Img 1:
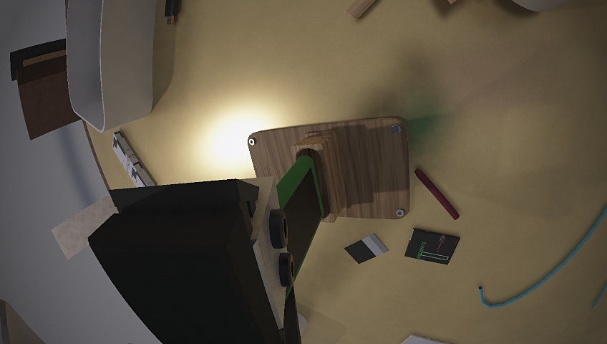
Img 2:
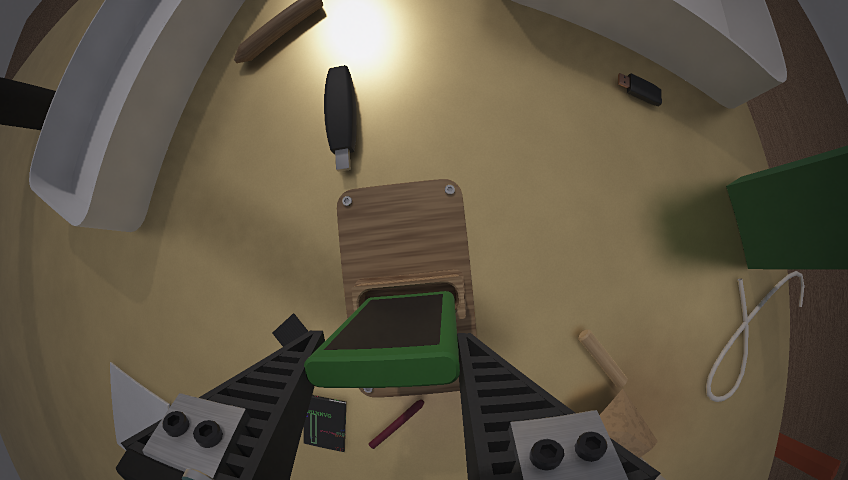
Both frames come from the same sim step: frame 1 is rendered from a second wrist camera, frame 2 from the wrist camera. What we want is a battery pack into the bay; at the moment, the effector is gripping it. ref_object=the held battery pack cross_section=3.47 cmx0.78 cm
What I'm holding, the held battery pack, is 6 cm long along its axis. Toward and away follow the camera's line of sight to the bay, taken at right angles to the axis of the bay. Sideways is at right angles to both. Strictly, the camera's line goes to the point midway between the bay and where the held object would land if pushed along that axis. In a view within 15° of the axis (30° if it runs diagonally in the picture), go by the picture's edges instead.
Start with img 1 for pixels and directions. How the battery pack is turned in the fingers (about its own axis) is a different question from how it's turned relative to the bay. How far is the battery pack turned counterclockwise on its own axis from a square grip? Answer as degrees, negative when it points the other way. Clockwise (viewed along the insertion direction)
6

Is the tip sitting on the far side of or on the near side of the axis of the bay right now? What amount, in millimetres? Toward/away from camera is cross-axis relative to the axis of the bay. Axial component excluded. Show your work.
Tip at (311, 187), bay at (313, 186)
Gap along the axis ≈ 2.2 mm
Pushed straight in, it lands at (313, 185)
Its miss has a component of 0.7 px to the near side
Scale that way ≈ 1.6 px/mm
Offset = 0.7 / 1.6 = 0.4 mm
=> near side, 0.4 mm

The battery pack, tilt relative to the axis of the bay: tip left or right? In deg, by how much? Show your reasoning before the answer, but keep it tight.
Tip at (311, 187)
30 mm back along its center line: (290, 224)
If it were straight, that would be at (282, 219)
The difference has a component of 9.3 px right
At about 2.49 px/mm, that's 9.3 / 2.49 = 3.7 mm
Its rear end leans asin(3.7 / 30) = 7° that way, so its tip points left
=> left, 7°
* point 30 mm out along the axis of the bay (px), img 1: (285, 218)
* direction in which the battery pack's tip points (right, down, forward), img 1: [0.31, -0.45, 0.84]
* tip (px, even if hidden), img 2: (409, 303)
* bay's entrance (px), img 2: (408, 303)
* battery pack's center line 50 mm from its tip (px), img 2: (385, 355)
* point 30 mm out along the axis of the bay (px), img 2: (401, 316)
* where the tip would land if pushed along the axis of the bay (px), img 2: (409, 303)
